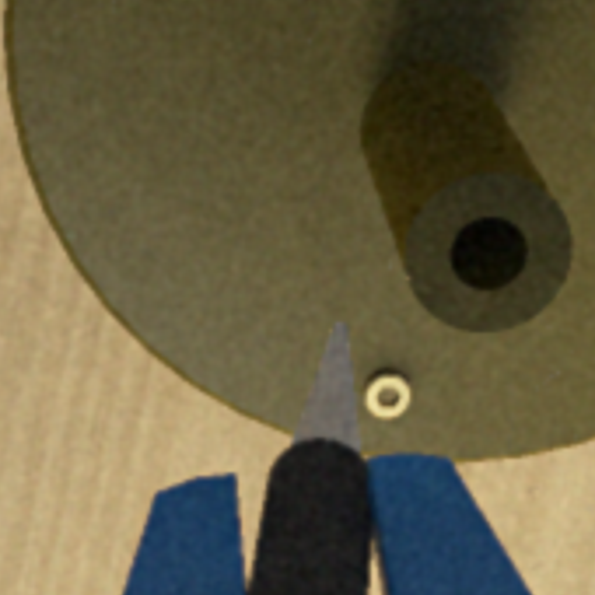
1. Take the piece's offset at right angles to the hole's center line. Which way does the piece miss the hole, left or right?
left
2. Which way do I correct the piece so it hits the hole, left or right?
right
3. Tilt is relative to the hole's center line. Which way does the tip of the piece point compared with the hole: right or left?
Right
